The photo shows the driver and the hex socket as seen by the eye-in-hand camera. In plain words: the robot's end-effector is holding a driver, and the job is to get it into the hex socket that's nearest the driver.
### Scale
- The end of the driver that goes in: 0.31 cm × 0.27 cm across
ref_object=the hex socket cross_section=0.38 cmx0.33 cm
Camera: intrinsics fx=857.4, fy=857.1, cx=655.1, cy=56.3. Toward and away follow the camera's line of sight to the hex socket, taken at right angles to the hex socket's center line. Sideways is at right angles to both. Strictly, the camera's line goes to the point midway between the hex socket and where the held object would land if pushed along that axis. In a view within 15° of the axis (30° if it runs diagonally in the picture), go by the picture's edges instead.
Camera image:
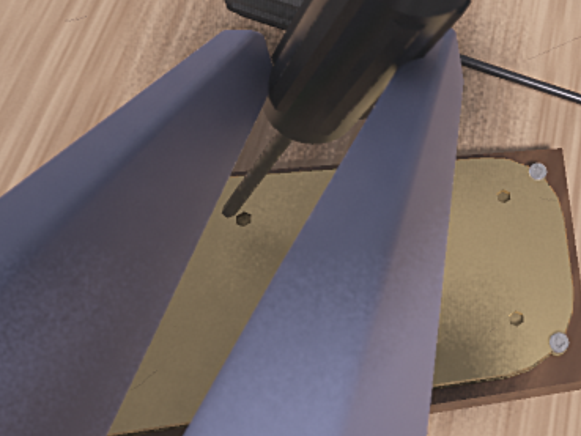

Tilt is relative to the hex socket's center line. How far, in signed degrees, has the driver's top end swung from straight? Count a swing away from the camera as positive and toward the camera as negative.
-13°
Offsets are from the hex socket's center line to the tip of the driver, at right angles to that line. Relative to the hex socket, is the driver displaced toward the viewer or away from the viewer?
Toward the viewer
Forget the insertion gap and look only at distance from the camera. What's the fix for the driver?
Move it away from the camera.
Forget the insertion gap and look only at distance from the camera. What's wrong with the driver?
Too close to the camera.
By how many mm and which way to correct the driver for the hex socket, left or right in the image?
2 mm right
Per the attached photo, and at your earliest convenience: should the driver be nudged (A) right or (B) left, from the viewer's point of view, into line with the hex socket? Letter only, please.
A
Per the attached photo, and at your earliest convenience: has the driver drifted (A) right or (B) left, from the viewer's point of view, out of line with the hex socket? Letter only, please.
B
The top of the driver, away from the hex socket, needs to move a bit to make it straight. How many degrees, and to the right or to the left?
15° to the left
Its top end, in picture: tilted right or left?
right
